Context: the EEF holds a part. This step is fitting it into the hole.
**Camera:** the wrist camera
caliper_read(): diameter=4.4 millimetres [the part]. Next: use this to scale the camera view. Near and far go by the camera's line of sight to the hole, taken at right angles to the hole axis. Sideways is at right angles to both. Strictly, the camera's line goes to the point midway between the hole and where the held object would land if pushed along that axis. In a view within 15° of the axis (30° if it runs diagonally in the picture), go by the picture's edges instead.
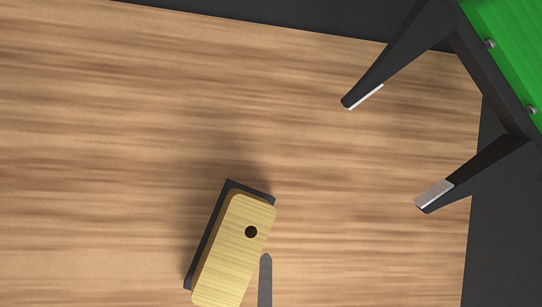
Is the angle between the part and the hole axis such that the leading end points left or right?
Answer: Right

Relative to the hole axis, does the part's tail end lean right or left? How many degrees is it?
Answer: Left, 18°

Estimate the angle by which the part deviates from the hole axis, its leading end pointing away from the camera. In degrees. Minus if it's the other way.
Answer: -8

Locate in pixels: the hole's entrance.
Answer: [251, 232]

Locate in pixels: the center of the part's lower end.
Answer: [266, 255]

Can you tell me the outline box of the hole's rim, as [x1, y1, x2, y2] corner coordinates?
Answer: [244, 225, 257, 238]

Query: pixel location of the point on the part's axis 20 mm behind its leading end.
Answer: [265, 294]

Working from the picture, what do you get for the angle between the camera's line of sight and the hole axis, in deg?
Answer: 18°

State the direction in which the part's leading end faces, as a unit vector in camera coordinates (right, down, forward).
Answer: [0.00, -0.32, 0.95]

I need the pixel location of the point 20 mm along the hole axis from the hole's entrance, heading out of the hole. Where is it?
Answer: [259, 245]

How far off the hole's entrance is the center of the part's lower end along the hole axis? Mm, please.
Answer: 31.7 mm

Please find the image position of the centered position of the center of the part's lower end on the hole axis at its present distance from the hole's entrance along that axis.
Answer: [264, 255]

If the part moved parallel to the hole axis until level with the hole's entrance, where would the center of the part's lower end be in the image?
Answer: [251, 232]
